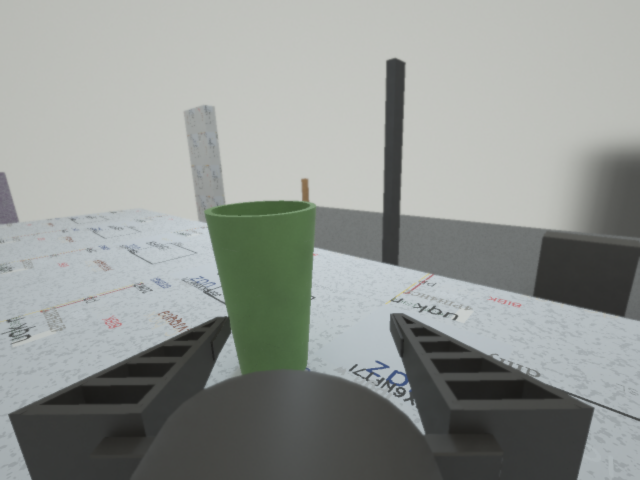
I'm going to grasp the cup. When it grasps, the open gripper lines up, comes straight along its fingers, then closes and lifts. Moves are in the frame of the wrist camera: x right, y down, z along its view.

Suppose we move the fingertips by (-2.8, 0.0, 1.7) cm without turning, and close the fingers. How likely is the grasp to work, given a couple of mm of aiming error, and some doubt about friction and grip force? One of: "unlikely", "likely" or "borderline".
unlikely
